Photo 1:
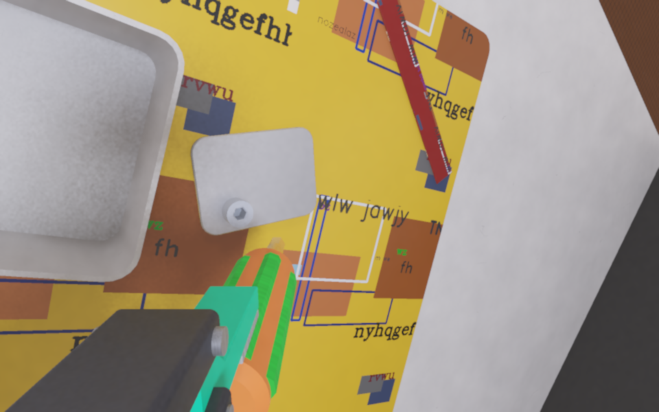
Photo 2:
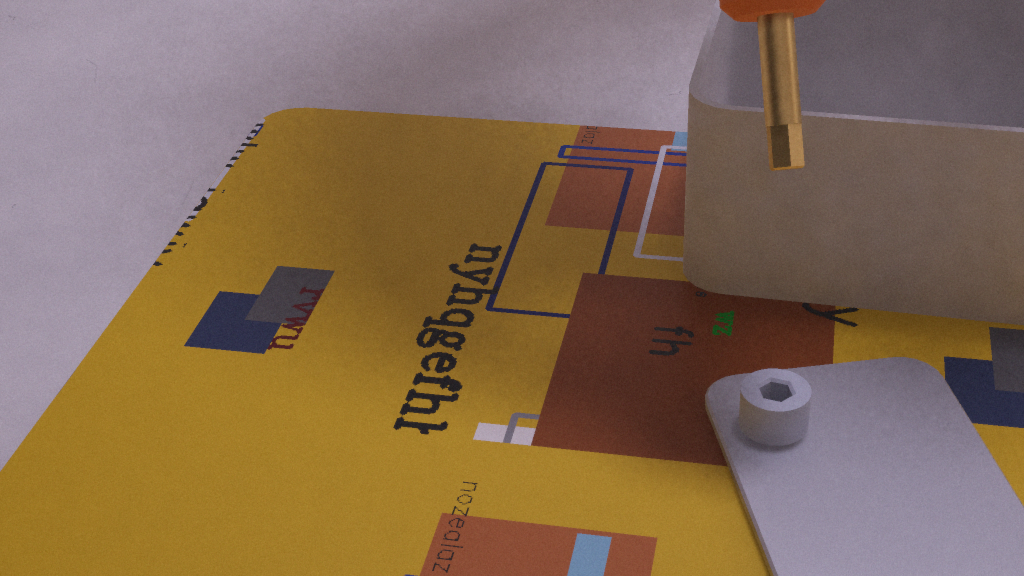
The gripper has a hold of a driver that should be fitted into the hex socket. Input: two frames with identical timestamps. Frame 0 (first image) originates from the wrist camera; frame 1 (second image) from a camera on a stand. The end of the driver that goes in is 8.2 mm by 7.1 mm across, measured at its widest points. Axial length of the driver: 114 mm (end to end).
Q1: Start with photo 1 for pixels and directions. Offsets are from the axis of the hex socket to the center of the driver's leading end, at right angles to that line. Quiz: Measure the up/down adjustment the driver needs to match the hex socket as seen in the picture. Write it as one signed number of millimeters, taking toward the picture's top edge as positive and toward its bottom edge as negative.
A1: +0.8 mm
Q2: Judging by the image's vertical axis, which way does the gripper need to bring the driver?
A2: Up
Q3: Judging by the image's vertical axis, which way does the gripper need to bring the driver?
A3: Up
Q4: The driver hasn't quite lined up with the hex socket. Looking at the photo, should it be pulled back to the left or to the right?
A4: It should be pulled back to the right.
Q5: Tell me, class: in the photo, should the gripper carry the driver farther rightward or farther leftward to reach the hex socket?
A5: It should carry it farther rightward.
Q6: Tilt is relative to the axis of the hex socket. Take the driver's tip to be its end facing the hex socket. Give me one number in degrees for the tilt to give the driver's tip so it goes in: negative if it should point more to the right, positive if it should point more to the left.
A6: +32°
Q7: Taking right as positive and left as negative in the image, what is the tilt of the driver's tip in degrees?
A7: 32°
